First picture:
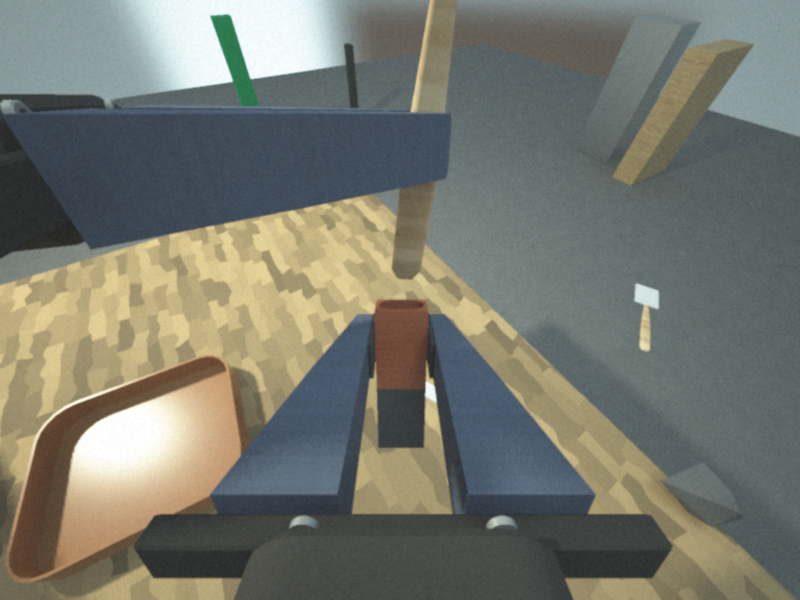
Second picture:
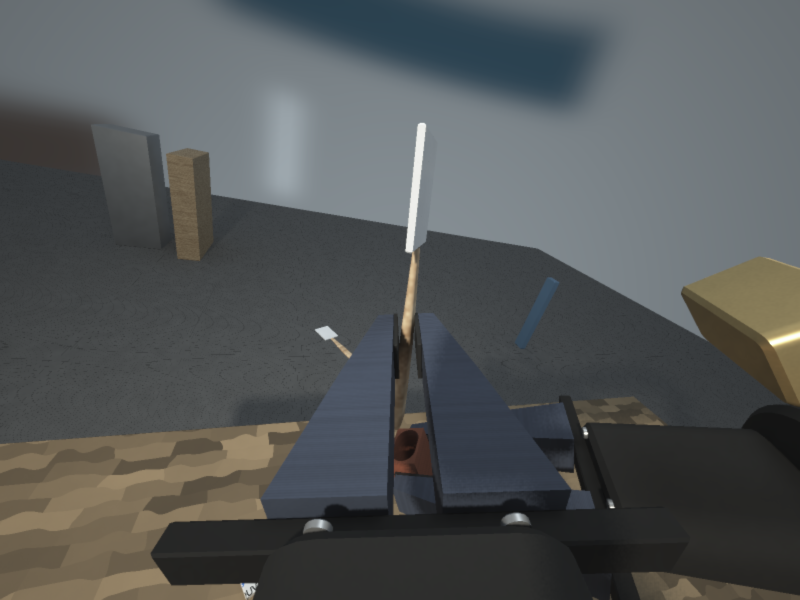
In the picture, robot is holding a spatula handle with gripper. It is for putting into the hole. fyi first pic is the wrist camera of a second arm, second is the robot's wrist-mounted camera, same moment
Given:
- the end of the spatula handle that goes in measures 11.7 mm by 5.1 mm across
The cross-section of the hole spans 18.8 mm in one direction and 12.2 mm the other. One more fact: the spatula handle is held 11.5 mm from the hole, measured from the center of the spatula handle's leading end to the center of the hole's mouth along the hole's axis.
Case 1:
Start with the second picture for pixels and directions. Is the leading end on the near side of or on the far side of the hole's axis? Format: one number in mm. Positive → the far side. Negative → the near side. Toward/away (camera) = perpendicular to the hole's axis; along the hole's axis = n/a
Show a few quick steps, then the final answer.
The second picture: leading end at [397, 424], hole at [405, 444]
The first picture: leading end at [404, 277], hole at [401, 304]
Let g be the gap along the axis, d the offset away from the second picture's camera, and s the offset to the right in the second picture
s ≈ 0.0 mm
In the second picture it looks 9.7 mm out along the axis: 0.74 g + 0.67 d = 9.7
In the first picture it looks 1.4 mm across the axis (right is positive): 0.84 d + 0.54 s = 1.4
Solving: g = 11.6 mm, d = 1.7 mm
Answer: 1.7

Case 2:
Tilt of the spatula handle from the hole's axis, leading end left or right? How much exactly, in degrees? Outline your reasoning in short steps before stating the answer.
Leading end at [397, 424]
50 mm back along its center line: [407, 333]
If it were straight, that would be at [361, 337]
The difference has a component of 43.5 px right
At about 2.28 px/mm, that's 43.5 / 2.28 = 19.1 mm
Its tail end leans asin(19.1 / 50) = 22° that way, so its leading end points left
Answer: Left, 22 degrees

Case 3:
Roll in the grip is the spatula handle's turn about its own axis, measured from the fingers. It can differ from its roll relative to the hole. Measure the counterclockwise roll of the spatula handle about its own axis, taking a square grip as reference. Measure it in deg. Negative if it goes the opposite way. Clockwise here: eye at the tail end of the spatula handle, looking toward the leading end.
-14

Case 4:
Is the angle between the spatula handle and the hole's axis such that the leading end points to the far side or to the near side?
Far side

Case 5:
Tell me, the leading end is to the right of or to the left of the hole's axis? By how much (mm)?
0.0 mm

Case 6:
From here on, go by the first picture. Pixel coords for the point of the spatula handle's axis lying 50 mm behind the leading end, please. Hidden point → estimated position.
[423, 143]

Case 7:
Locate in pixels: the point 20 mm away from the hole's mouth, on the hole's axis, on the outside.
[401, 256]

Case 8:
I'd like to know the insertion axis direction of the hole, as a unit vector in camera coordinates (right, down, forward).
[0.00, 0.95, 0.31]

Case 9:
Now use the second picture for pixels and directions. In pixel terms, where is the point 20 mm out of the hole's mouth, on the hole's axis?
[392, 413]

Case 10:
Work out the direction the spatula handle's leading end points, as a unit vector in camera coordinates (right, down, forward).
[-0.09, 0.94, 0.33]

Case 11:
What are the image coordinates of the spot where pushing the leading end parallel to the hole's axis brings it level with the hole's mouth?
[404, 442]

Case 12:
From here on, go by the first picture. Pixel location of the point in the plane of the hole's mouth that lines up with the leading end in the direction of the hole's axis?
[404, 303]

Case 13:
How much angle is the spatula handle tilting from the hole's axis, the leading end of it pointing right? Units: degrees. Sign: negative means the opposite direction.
-6

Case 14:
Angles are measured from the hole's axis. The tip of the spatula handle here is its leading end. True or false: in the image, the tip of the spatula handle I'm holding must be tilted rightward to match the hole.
True
